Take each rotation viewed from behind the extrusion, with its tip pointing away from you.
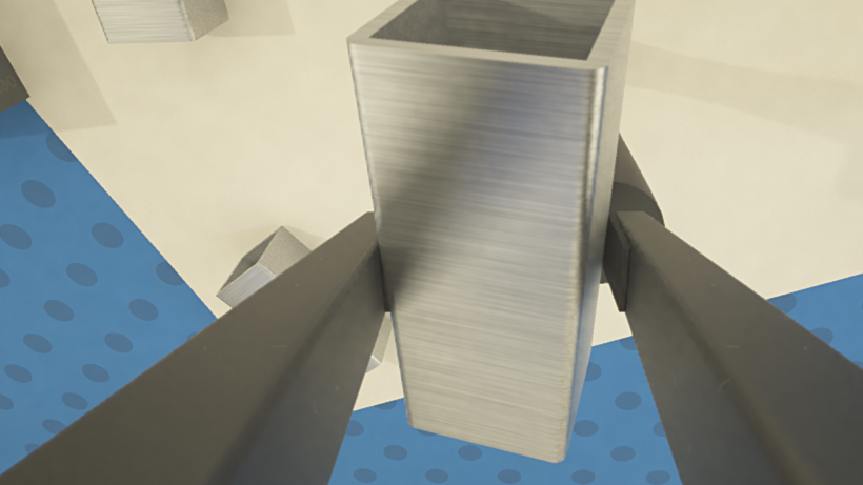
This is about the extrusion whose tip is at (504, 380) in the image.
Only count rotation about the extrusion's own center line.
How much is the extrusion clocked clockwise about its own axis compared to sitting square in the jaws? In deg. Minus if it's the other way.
16
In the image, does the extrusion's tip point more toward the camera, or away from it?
away
